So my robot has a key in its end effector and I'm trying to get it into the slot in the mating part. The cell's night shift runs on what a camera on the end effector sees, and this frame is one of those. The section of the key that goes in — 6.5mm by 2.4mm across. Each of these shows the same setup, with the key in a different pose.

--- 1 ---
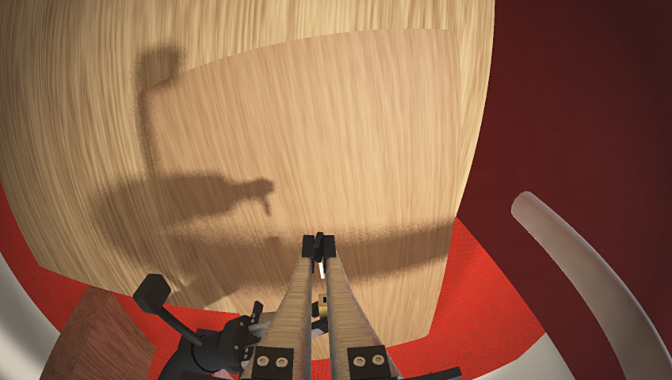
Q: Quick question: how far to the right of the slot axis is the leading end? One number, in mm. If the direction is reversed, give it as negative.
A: +0.7
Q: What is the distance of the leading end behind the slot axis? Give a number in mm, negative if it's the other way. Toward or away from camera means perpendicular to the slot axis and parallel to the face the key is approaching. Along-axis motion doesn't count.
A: +1.1
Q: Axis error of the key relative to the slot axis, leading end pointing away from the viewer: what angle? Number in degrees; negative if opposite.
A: +6

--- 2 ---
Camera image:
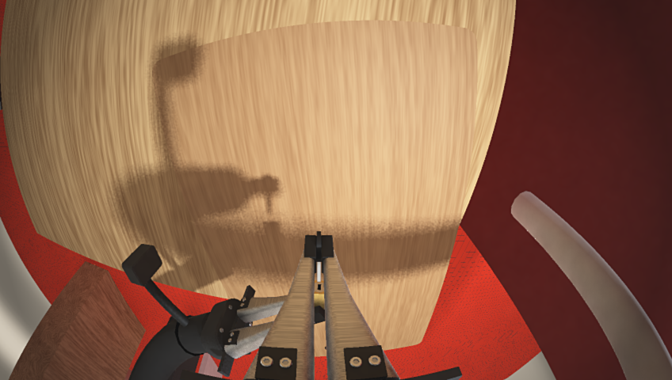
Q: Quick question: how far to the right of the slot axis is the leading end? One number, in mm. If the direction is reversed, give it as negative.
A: -0.4
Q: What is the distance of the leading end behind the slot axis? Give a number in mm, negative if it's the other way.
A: -2.9
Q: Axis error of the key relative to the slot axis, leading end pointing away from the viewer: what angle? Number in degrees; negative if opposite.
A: 0

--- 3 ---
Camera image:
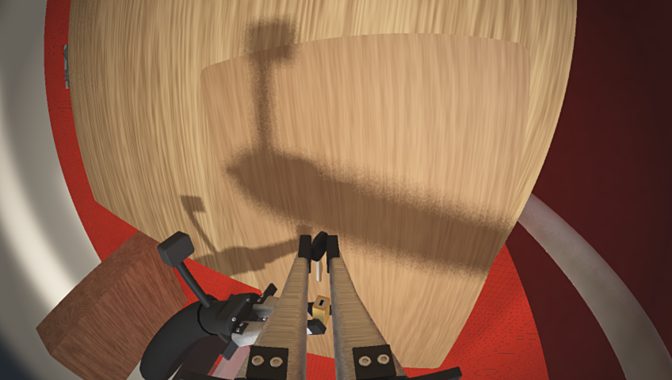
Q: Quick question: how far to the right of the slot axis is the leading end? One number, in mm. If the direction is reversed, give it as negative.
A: -1.8
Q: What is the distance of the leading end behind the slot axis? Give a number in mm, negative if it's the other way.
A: +1.3
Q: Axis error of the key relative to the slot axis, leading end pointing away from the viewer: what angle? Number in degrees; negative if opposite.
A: -1

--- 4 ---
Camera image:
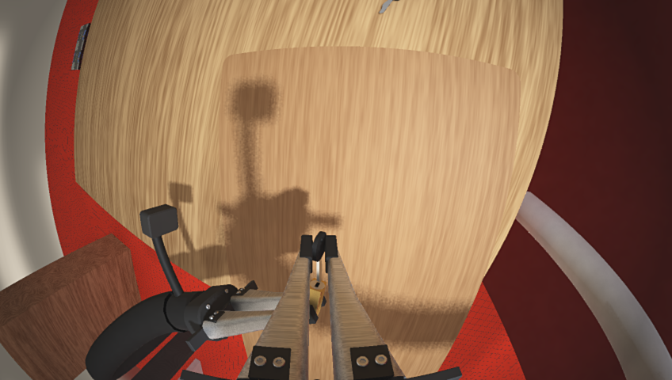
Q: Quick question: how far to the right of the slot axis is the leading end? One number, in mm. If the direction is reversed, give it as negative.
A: +1.1
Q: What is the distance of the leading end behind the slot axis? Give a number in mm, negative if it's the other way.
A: +5.0
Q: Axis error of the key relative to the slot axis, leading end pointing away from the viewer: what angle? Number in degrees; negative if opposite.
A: +11

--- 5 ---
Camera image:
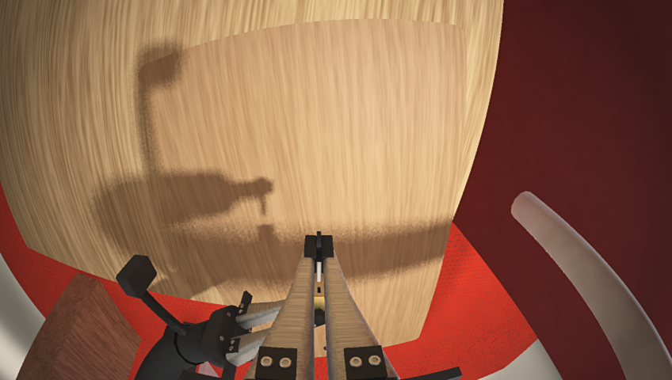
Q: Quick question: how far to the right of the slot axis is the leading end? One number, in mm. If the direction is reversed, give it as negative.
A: 0.0
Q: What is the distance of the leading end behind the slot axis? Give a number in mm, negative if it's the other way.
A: 0.0
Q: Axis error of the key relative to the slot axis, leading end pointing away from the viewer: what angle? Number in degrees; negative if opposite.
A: 0

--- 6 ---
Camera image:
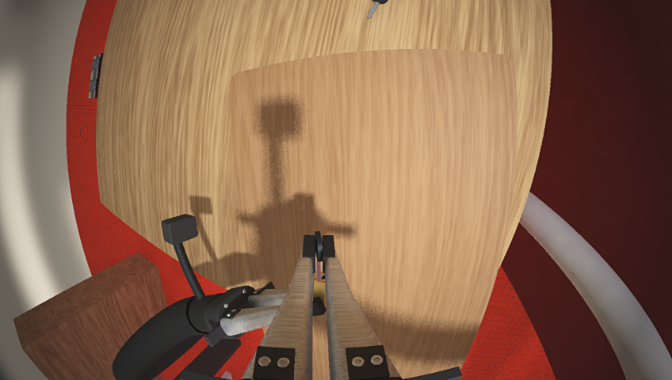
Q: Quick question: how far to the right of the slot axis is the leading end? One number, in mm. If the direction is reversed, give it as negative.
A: -3.9
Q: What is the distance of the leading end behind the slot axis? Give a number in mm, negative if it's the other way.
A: -7.3
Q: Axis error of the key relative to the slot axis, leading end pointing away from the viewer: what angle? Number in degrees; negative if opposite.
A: +12

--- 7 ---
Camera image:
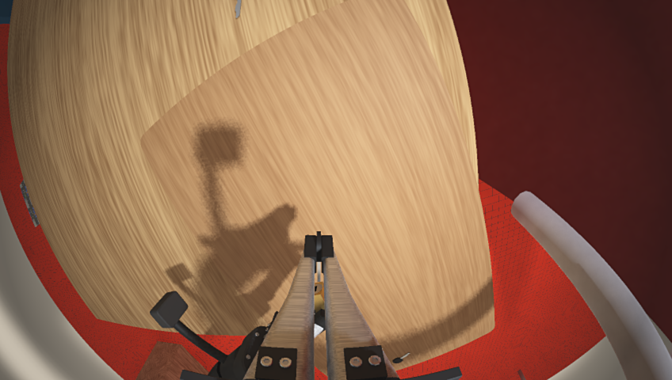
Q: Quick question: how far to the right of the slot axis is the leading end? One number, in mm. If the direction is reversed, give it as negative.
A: +5.8
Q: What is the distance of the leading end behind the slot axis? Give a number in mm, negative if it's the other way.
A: +5.6
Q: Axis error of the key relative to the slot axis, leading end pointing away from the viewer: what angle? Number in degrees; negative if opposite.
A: +14

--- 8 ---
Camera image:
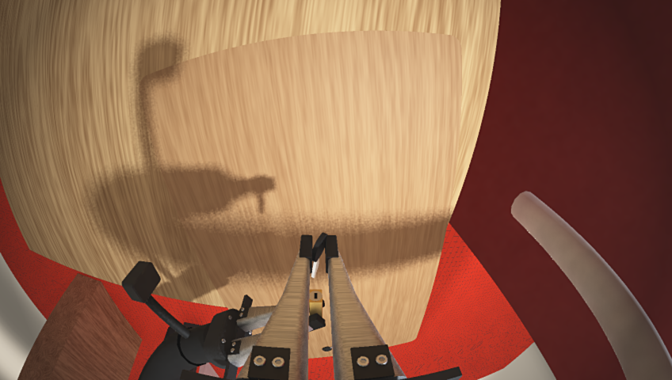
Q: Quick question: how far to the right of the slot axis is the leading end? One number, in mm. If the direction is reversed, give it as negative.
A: -1.3
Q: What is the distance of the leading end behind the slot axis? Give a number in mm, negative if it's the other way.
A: +0.3
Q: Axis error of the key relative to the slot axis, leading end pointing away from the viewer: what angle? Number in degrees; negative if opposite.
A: +8
